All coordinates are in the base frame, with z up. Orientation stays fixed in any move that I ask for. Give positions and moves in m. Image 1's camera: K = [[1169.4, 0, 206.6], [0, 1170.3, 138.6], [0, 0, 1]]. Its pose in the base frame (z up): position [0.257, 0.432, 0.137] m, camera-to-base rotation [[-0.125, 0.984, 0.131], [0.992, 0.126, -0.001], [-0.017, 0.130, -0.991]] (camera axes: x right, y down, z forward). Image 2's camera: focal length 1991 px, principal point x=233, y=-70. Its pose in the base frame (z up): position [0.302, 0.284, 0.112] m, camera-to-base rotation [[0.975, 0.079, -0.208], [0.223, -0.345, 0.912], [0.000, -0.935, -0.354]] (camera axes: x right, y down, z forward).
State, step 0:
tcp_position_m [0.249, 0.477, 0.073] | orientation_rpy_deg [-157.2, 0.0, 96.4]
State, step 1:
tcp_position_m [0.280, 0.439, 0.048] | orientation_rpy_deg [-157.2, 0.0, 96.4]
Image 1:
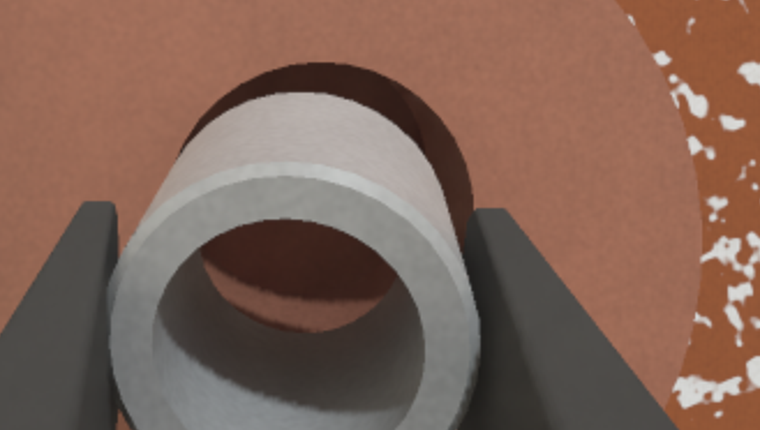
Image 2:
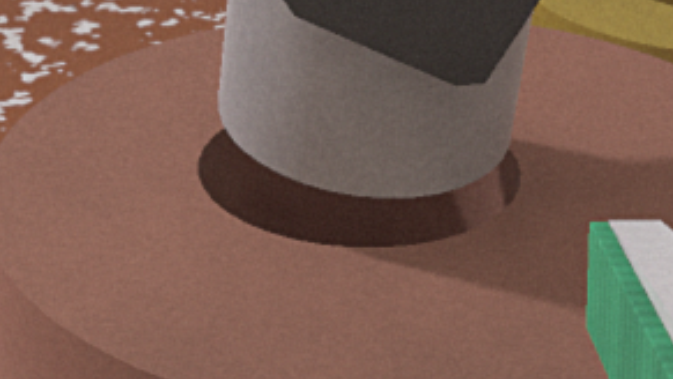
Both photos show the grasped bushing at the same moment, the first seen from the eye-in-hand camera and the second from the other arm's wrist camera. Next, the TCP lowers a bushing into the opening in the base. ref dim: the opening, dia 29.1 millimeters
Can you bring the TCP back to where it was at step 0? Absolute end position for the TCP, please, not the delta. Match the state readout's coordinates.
[0.249, 0.477, 0.073]
